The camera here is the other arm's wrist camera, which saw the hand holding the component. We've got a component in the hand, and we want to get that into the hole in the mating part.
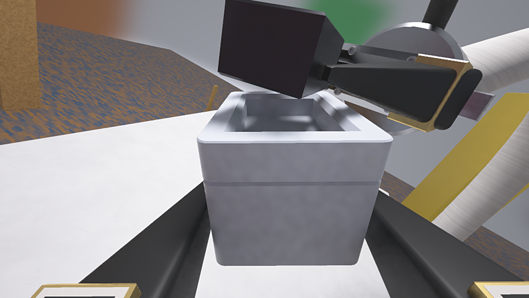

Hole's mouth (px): (284, 106)
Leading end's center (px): (282, 83)
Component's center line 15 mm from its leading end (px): (293, 38)
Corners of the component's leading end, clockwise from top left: (220, 74), (272, 74), (325, 89), (299, 99)
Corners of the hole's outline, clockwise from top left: (246, 94), (313, 94), (351, 128), (232, 129)
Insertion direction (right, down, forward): [0.01, 0.90, 0.44]
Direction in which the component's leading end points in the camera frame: [-0.21, 0.88, 0.43]
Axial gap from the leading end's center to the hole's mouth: 0.007 m
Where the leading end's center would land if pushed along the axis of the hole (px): (281, 103)
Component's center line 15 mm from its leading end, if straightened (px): (283, 37)

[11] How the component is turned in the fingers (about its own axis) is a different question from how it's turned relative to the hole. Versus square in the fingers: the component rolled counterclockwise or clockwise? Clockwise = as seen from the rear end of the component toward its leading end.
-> Counterclockwise

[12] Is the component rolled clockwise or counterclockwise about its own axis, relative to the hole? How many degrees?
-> Clockwise, 26°

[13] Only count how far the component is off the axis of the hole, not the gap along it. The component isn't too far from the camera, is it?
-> Yes, it is.
